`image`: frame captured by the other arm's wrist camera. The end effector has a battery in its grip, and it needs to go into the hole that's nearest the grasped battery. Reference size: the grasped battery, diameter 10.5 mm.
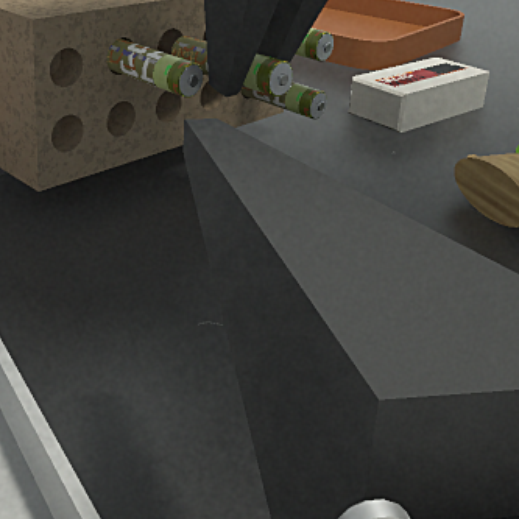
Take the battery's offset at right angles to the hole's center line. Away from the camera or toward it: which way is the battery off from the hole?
toward
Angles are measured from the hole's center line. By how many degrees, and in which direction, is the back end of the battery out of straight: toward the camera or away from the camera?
4°, toward the camera
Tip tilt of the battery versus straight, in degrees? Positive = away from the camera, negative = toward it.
+4°
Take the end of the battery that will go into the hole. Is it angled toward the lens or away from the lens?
Away from the lens
